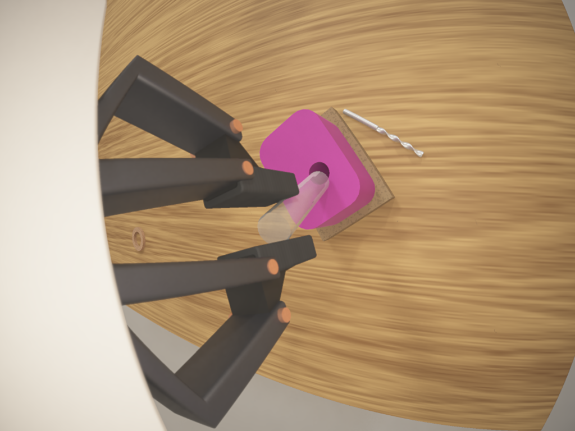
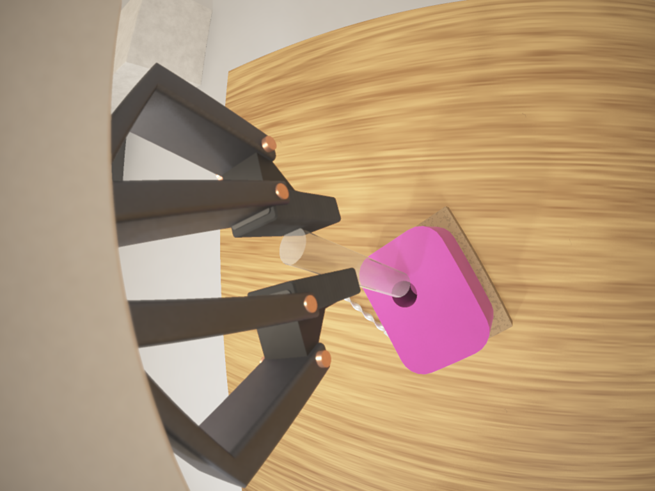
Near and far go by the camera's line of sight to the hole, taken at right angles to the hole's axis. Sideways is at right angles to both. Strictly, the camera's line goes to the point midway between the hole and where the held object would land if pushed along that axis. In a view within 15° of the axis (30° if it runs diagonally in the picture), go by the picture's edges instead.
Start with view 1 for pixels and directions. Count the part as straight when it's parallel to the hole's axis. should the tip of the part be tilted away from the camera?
no
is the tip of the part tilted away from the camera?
yes
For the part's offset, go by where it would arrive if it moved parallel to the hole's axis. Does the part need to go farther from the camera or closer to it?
Farther from the camera, by 2.5 mm.
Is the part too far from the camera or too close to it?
Too close to the camera, by 2.5 mm.
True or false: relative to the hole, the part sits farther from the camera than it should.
False
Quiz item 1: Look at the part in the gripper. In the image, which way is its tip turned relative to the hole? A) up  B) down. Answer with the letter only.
A
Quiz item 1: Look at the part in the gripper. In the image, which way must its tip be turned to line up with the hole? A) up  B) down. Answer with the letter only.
B
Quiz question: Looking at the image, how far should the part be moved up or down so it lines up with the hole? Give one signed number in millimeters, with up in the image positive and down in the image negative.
+4.9 mm
